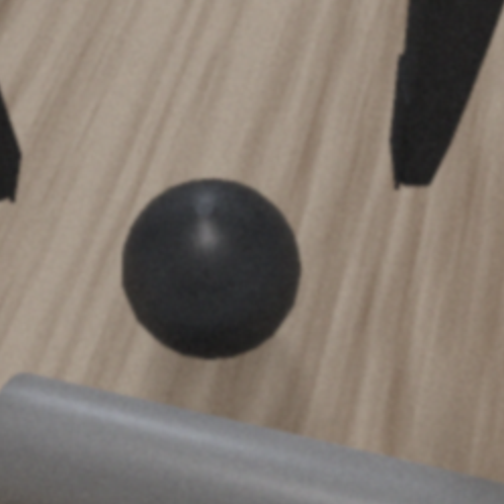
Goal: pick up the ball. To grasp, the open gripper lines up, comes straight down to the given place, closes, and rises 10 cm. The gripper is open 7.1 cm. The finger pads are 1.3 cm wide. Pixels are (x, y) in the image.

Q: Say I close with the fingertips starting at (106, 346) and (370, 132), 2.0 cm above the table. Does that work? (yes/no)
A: yes
